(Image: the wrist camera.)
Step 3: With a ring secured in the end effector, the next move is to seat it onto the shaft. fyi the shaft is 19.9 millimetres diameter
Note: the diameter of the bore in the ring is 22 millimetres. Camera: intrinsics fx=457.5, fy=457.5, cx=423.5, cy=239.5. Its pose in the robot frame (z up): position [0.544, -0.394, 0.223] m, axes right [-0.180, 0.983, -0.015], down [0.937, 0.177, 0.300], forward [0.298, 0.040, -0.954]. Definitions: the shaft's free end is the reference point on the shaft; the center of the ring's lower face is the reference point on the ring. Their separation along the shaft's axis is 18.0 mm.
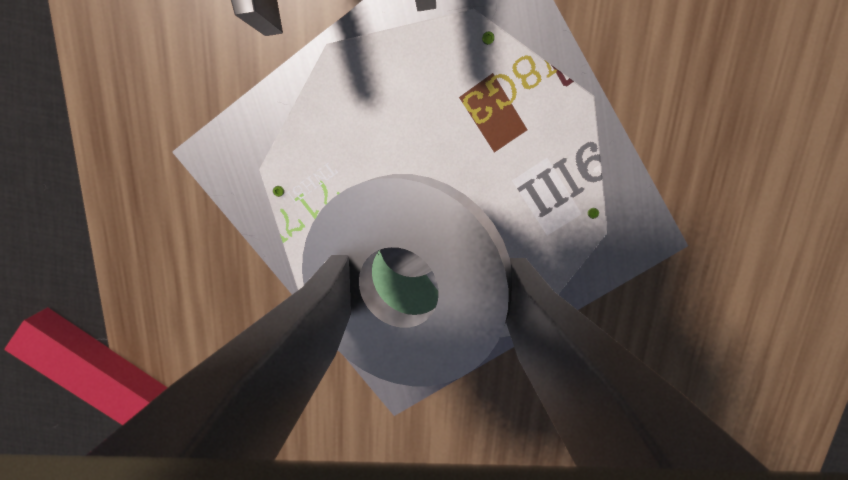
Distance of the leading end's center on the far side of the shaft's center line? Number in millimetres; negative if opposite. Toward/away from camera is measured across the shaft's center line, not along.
2.9

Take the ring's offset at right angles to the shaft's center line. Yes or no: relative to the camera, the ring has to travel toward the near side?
Yes

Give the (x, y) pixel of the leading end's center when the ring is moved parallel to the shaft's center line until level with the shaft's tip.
(411, 255)

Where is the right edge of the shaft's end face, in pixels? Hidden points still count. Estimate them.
(444, 250)

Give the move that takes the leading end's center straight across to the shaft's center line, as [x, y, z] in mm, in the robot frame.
[-2.8, -0.2, 0.0]

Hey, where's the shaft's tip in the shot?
(412, 246)

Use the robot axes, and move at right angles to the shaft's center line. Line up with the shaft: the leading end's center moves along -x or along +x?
-x

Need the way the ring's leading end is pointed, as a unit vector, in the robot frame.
[-0.04, 0.31, -0.95]

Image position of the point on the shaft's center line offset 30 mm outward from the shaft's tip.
(407, 285)

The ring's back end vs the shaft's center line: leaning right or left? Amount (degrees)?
18° left

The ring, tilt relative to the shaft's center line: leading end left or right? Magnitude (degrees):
18° right

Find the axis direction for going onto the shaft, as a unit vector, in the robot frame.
[0.00, 0.00, -1.00]

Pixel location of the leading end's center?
(408, 277)

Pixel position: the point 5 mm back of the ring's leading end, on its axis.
(401, 284)

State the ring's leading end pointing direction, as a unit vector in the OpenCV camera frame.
[0.32, -0.27, 0.91]

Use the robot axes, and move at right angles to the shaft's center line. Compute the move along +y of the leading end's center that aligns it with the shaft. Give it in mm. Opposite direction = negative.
-0.2
